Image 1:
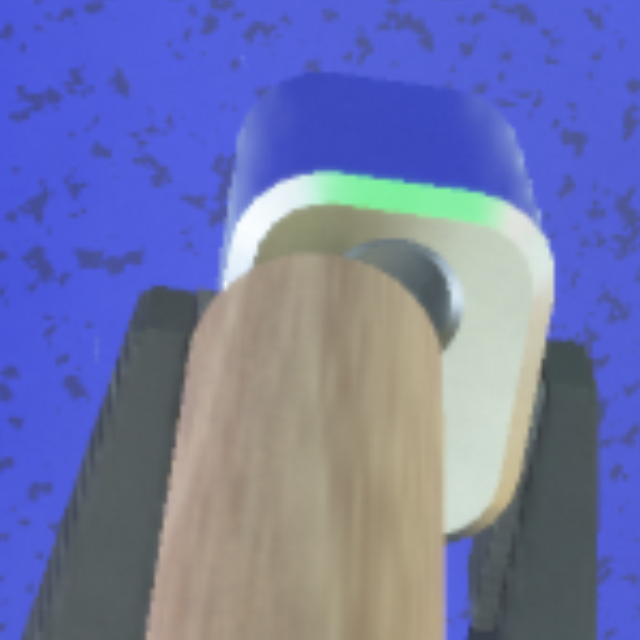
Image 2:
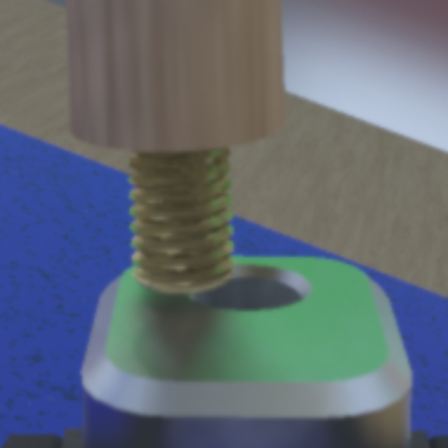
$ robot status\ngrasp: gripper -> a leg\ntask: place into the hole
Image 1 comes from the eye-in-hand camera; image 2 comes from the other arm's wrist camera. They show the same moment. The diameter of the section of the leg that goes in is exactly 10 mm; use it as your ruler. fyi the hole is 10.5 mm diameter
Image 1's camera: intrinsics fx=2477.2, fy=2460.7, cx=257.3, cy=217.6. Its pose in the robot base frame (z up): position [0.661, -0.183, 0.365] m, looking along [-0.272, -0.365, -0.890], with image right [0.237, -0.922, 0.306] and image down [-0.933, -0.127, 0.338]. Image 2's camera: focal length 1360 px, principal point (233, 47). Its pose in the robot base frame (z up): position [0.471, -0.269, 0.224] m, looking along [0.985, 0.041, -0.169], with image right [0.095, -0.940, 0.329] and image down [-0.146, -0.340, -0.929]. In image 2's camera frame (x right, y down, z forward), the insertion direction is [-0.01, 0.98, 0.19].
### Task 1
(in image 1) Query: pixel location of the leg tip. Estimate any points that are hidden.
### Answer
(320, 308)

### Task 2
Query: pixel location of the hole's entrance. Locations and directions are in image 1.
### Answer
(391, 306)

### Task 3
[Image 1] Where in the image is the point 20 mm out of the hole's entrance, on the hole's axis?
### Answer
(400, 395)

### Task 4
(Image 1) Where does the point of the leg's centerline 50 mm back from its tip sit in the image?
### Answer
(301, 563)

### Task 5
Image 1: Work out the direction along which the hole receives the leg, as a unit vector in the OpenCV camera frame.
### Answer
[0.01, -0.32, 0.95]

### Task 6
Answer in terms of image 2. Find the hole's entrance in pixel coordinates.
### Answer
(246, 286)

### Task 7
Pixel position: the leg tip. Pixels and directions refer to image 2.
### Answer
(183, 276)

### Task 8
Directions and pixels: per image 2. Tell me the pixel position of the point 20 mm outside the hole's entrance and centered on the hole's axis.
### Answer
(248, 85)

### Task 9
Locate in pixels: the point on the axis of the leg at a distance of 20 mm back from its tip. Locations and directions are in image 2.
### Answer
(176, 73)

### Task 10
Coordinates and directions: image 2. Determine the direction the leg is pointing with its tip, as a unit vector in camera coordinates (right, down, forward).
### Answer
[0.03, 0.98, 0.18]

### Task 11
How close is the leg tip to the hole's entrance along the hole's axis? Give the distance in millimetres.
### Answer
1.3 mm

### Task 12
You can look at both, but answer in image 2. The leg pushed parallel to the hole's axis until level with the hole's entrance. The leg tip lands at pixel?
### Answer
(183, 288)

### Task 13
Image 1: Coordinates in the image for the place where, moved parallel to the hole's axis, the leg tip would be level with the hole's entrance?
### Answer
(320, 303)

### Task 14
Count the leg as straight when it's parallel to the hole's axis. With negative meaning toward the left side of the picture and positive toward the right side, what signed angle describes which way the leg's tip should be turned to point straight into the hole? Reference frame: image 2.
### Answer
-2°

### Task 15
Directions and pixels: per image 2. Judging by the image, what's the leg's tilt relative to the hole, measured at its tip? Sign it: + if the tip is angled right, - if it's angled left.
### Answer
2°
